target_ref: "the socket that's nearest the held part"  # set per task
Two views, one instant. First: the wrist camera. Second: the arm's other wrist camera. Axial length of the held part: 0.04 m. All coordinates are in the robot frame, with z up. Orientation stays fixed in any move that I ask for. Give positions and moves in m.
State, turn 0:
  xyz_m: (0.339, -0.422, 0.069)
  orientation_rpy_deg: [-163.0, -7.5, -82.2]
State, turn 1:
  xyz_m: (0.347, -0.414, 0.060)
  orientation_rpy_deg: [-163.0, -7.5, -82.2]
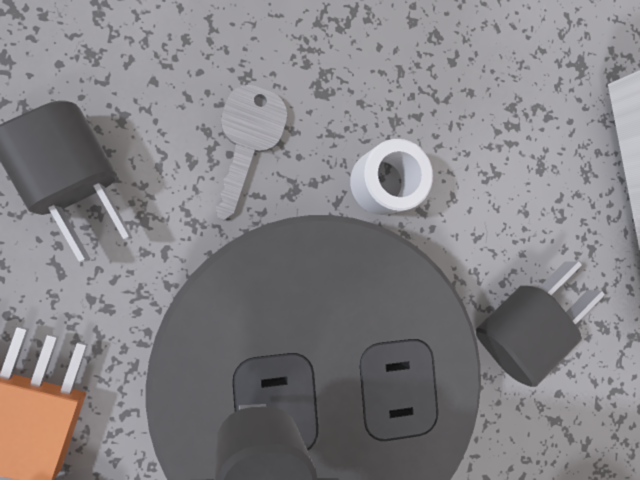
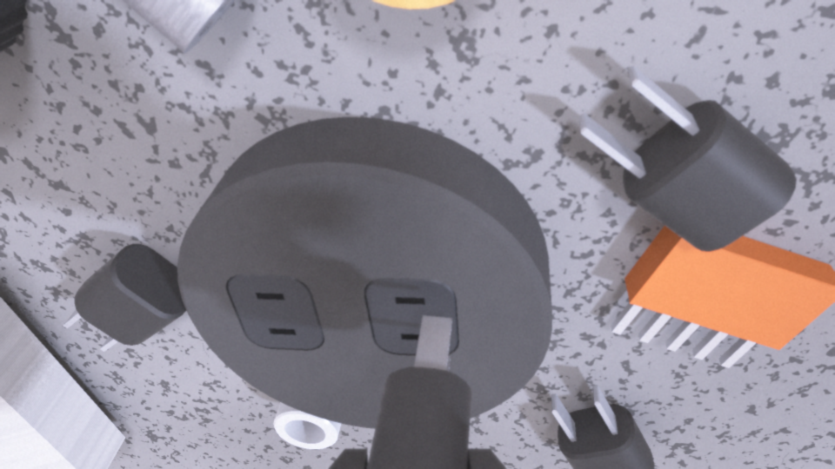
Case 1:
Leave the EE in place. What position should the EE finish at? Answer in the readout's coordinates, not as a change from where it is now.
(0.347, -0.414, 0.060)
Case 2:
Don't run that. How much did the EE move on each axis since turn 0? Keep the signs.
(0.008, 0.008, -0.009)
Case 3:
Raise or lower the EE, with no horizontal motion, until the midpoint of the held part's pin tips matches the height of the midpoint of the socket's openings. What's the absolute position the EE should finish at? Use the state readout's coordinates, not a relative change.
(0.347, -0.414, 0.052)
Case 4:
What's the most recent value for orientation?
[-163.0, -7.5, -82.2]
